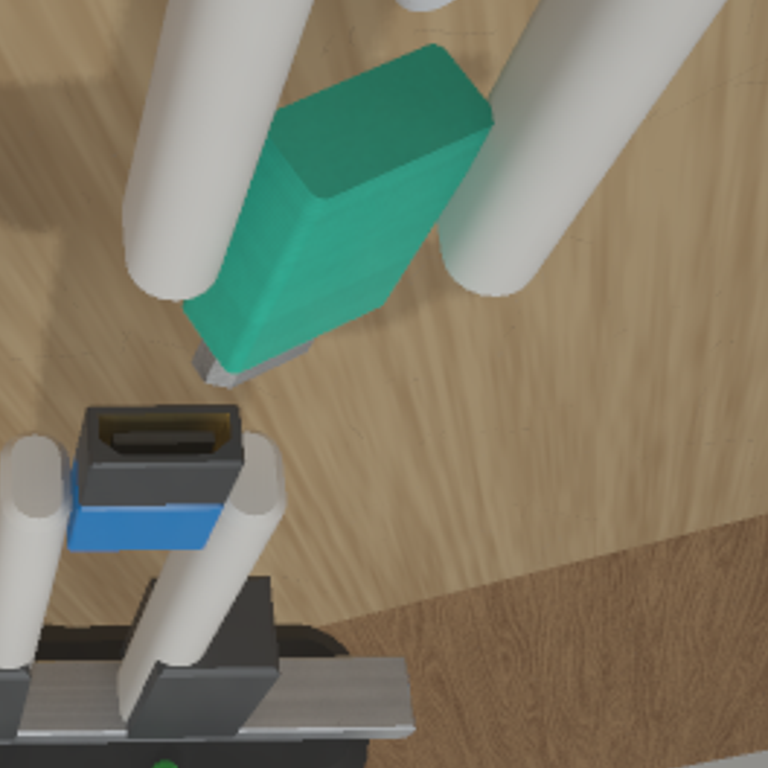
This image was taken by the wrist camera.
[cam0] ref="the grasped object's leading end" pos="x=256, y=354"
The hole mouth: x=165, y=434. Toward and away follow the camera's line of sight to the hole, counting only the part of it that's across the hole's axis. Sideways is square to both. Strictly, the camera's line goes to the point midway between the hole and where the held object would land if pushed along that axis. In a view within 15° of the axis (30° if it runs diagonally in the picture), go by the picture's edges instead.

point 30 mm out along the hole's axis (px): x=221, y=274
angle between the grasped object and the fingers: 3°
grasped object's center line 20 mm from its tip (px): x=318, y=236
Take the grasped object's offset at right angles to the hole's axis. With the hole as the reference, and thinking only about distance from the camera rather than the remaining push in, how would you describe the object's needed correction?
Closer to the camera
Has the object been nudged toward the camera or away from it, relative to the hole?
Away from it
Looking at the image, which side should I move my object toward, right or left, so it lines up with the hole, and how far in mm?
Left, 6 mm
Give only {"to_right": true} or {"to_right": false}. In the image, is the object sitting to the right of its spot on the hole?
{"to_right": true}
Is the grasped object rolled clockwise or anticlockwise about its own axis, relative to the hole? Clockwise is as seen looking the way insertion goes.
anticlockwise
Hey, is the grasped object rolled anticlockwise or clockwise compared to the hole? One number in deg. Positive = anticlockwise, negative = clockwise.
28
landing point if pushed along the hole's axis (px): x=237, y=399
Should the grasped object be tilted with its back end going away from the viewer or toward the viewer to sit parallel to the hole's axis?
toward
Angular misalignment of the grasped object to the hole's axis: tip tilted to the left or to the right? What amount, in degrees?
3° left
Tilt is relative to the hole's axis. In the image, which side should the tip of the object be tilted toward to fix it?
Right
